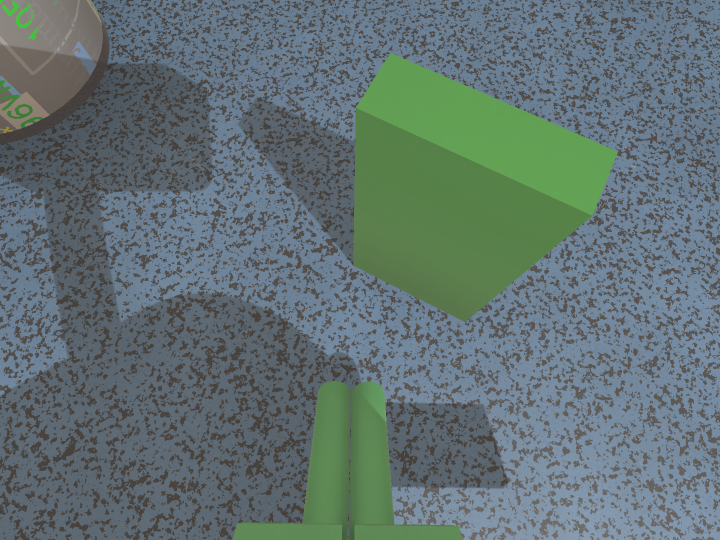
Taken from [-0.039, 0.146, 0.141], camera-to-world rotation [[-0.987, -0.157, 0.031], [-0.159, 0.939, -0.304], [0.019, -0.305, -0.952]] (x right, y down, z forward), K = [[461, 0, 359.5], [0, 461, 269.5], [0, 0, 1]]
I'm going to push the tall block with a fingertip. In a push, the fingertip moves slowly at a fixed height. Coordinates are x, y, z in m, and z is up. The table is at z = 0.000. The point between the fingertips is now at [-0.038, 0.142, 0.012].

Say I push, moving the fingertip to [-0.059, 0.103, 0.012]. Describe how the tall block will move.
It slides, and turns counterclockwise by about 30° (seen from above).

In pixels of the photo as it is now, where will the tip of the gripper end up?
[440, 277]

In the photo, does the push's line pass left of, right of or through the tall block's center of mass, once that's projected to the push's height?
Right of it
